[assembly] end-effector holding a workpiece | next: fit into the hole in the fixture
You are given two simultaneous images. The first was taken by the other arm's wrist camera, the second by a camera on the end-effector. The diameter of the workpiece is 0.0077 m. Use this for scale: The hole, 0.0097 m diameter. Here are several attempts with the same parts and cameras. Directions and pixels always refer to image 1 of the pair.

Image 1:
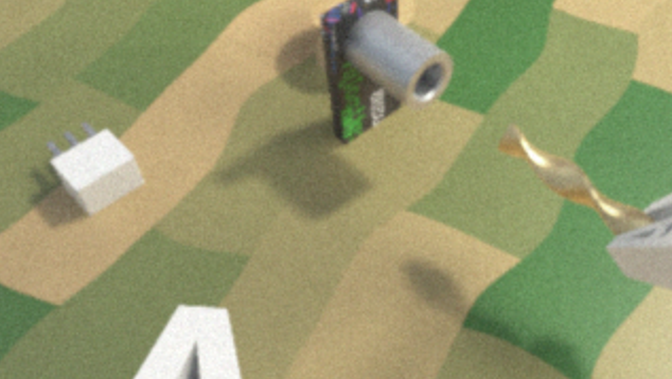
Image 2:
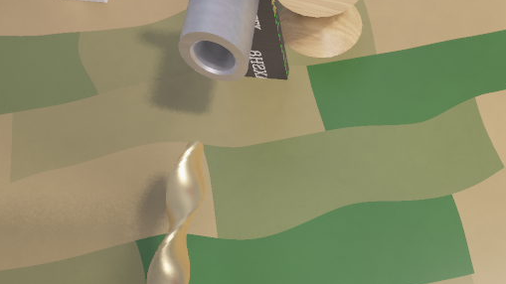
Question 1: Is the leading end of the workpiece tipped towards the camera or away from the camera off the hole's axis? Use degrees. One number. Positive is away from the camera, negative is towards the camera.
0

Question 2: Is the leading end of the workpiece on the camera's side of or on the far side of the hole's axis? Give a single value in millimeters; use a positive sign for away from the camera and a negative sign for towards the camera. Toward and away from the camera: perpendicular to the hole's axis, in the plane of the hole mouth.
0

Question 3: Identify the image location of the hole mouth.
[429, 82]

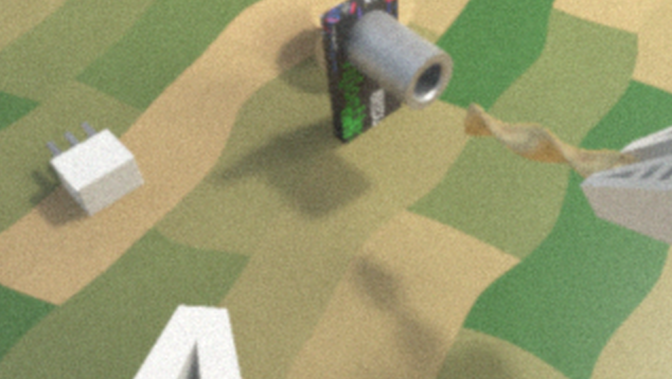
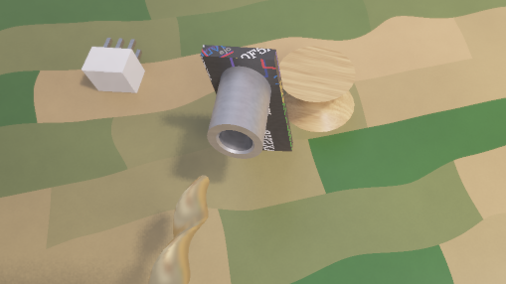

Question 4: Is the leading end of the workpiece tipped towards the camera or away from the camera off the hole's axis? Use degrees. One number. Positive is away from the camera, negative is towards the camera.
11

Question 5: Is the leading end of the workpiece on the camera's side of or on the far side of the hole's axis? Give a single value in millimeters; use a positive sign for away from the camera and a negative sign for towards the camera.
-7

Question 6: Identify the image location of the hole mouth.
[429, 82]

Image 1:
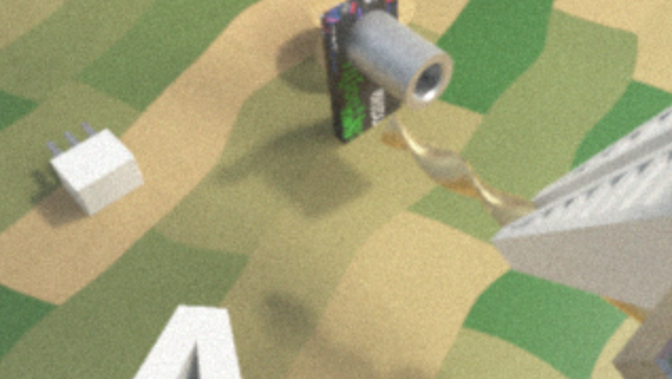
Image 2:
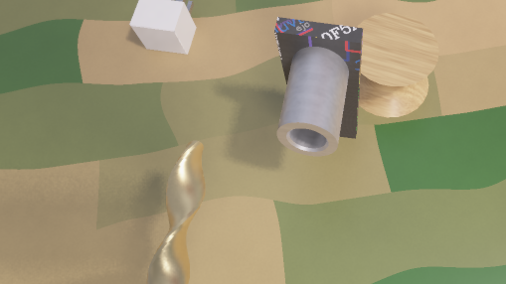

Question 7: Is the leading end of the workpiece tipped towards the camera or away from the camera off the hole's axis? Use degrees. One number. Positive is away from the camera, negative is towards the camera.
-2

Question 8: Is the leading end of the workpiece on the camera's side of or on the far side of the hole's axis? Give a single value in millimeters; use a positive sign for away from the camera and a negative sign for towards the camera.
-20

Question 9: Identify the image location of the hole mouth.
[429, 82]

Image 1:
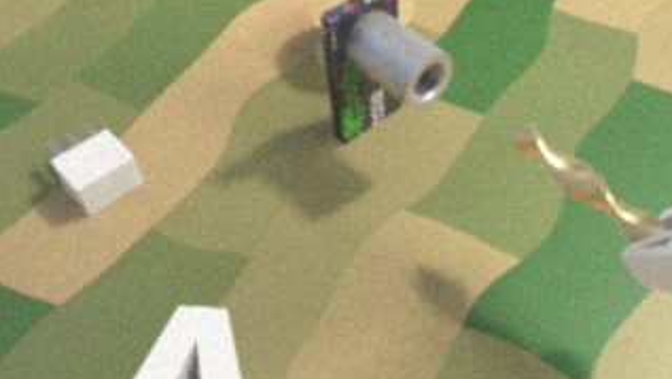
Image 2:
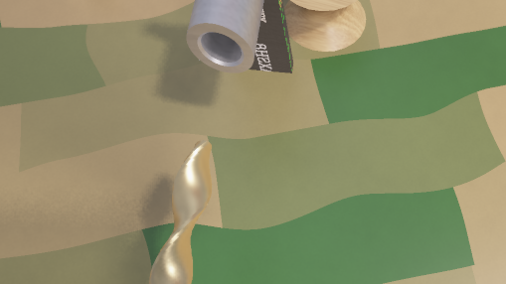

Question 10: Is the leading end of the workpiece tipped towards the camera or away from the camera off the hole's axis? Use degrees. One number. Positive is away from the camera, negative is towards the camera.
1

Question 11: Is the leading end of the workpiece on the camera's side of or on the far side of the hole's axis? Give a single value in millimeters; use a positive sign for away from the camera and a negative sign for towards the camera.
-1

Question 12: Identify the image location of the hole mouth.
[429, 82]
